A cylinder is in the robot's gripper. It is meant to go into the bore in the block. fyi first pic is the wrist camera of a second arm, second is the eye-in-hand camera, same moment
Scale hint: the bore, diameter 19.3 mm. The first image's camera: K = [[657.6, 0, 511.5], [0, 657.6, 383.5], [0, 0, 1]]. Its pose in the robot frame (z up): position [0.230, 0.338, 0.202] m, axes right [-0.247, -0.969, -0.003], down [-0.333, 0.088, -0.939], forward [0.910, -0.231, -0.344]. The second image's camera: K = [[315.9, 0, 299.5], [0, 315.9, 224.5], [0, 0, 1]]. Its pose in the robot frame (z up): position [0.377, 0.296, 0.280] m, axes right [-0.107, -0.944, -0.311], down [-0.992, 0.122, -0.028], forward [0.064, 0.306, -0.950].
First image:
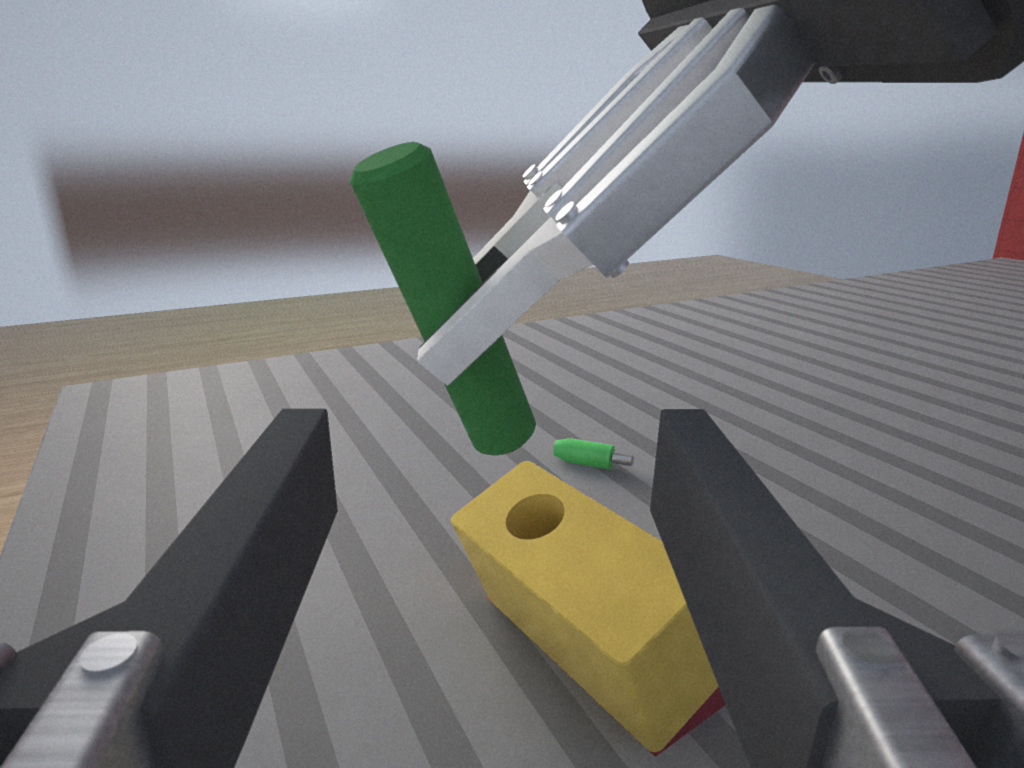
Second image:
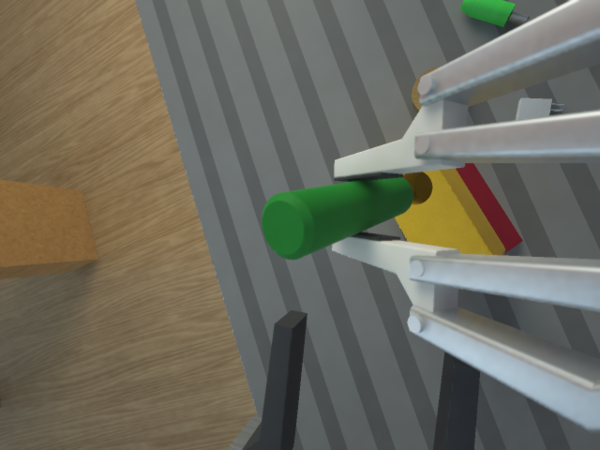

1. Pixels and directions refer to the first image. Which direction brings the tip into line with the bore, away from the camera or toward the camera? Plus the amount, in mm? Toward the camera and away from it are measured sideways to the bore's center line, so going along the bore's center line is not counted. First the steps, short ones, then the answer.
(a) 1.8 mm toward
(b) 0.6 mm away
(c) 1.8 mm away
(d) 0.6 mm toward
The first image: tip at (505,436), bore at (534,515)
The second image: tip at (394,195), bore at (414,187)
Let g be the gap along the axis, d the offset away from the first image's camera, and s the offset to the right in the first image
s ≈ 0.8 mm
In the first image it looks 23.6 mm out along the axis: 0.74 g + 0.68 d = 23.6
In the second image it looks 1.8 mm across the axis (down is positive): -1.0 d + 0.05 s = 1.8
Solving: g = 33.5 mm, d = -1.8 mm
Answer: c
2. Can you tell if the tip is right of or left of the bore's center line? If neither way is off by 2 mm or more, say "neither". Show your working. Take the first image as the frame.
Tip at (505,436), bore at (534,515)
Gap along the axis ≈ 33.7 mm
Pushed straight in, it lands at (538,518)
Its miss has a component of 2.5 px right
Scale that way ≈ 3.2 px/mm
Offset = 2.5 / 3.2 = 0.8 mm
Answer: neither
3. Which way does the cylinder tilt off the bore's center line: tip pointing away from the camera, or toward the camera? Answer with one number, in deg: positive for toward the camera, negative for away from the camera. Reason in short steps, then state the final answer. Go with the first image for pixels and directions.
If it were straight, the cylinder would be seen about 55° from end-on
It's seen about 53° from end-on
Its rear end leans 55 - 53 = 2° toward the camera, so its tip points away from the camera
Answer: -2
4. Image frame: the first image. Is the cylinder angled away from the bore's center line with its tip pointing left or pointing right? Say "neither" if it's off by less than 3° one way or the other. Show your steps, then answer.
Tip at (505,436)
50 mm back along its center line: (441,285)
If it were straight, that would be at (444,282)
The difference has a component of 3.6 px left
At about 4.1 px/mm, that's 3.6 / 4.1 = 0.9 mm
Its rear end leans asin(0.9 / 50) = 1° that way, so its tip points right
Answer: neither
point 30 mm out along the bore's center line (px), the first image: (505,443)
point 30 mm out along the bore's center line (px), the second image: (395,191)
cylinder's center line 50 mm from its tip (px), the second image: (341,210)
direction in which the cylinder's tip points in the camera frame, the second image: [0.61, -0.18, 0.78]
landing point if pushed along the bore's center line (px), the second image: (416,190)
